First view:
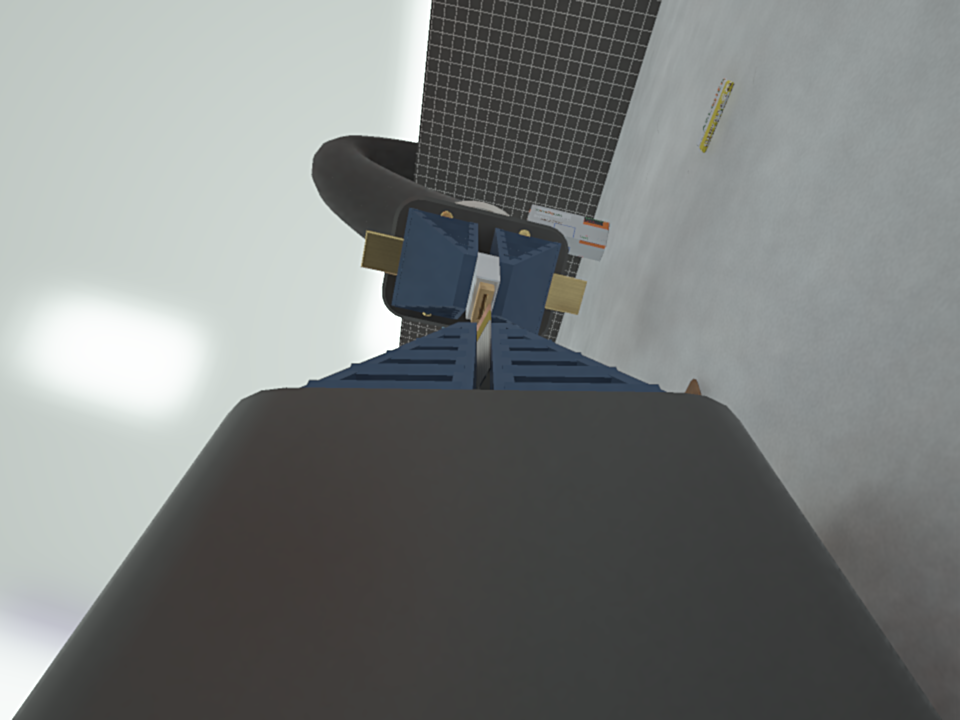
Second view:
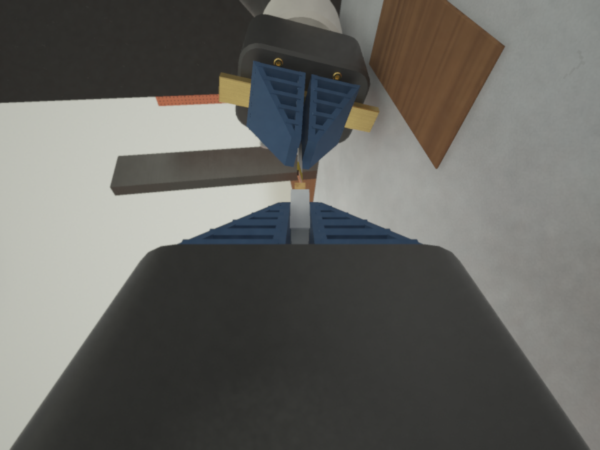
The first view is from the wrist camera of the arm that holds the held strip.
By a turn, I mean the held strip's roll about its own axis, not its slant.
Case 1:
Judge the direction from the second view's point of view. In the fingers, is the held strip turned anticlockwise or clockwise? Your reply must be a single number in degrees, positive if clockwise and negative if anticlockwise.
-25

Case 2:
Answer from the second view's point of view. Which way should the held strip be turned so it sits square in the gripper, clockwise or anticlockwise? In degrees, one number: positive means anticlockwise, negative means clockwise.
-25

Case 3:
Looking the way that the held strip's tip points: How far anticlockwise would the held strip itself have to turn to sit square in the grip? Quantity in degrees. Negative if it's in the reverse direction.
25

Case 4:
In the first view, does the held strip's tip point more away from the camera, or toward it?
away

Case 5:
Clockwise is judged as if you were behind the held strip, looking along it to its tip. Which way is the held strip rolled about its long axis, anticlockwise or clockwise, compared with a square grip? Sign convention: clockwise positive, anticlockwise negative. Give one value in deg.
25
